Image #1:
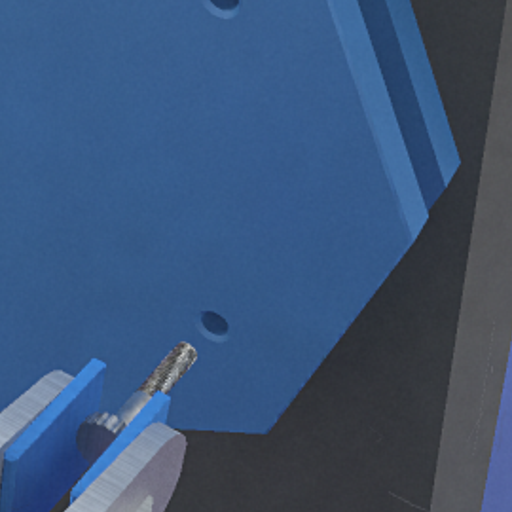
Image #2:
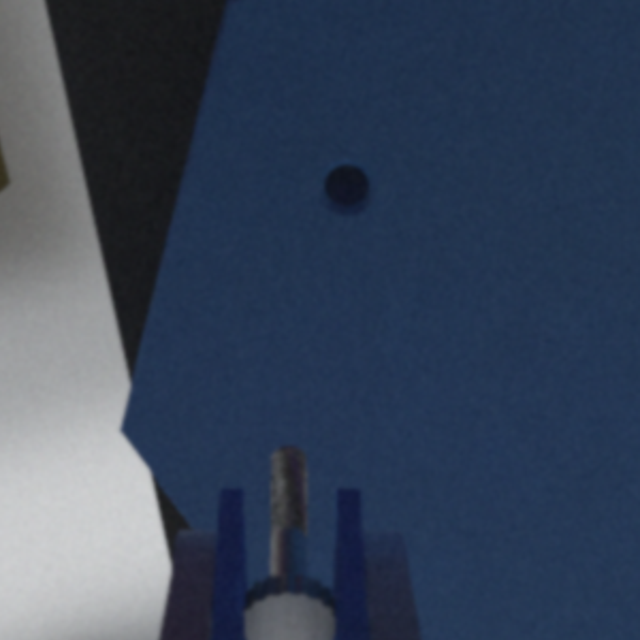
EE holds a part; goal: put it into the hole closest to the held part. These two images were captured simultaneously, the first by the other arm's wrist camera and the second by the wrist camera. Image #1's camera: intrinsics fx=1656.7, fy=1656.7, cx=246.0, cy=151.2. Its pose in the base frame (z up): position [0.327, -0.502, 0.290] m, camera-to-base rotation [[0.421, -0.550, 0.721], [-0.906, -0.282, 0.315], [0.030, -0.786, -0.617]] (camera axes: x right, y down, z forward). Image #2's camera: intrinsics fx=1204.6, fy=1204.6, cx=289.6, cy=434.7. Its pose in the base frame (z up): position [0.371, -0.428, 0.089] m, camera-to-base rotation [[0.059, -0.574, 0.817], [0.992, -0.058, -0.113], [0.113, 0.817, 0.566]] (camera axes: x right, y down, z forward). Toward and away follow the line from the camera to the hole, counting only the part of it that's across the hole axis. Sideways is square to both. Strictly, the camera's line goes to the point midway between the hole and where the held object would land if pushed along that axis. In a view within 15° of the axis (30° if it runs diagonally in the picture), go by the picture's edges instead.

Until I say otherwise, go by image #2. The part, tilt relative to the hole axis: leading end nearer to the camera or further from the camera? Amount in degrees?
4.0° nearer
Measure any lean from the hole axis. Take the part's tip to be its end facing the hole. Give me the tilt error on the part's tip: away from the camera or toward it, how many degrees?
Toward the camera, 4.0°
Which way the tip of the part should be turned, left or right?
It should be turned to the right.
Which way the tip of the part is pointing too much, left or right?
It points too much to the left.
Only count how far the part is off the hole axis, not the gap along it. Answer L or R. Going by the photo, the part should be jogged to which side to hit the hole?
R
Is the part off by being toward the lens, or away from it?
Away from the lens, 16.3 mm.
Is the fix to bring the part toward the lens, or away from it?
Toward the lens, 16.3 mm.
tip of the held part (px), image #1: [186, 351]
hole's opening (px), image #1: [212, 326]
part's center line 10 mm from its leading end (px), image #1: [144, 400]
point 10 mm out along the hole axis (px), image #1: [179, 374]
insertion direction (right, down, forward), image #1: [0.42, -0.55, 0.72]
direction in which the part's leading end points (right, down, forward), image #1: [0.46, -0.47, 0.75]
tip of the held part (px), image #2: [289, 457]
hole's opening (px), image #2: [346, 188]
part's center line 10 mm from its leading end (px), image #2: [289, 539]
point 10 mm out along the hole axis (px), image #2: [344, 236]
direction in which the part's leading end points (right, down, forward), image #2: [0.00, -0.63, 0.77]
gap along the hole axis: 19.7 mm
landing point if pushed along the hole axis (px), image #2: [301, 339]
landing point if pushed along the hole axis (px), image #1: [255, 253]
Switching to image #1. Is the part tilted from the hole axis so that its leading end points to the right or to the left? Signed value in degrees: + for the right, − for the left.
+4.5
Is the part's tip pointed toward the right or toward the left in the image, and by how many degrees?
Toward the right, 4.5°
